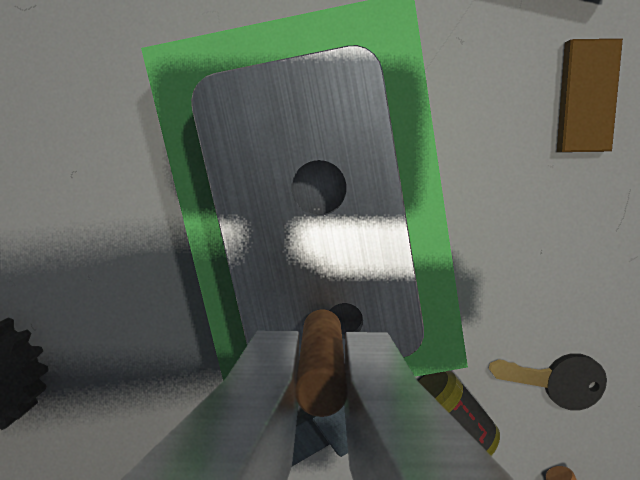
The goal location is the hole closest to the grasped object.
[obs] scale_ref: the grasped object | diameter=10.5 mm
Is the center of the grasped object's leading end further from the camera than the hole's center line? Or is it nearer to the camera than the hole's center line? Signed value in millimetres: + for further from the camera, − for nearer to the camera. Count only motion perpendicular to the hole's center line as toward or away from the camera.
0
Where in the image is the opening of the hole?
(344, 321)
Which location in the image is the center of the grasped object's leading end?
(322, 326)
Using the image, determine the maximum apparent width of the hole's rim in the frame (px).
37
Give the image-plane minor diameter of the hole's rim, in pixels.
35
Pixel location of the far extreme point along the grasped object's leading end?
(323, 341)
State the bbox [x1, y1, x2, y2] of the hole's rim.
[325, 303, 363, 338]
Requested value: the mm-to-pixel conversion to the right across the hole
3.5
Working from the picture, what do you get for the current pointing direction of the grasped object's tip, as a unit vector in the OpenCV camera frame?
[0.01, -0.17, 0.99]
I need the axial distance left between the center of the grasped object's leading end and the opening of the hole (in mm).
3
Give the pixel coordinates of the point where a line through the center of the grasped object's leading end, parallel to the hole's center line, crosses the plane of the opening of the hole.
(322, 323)
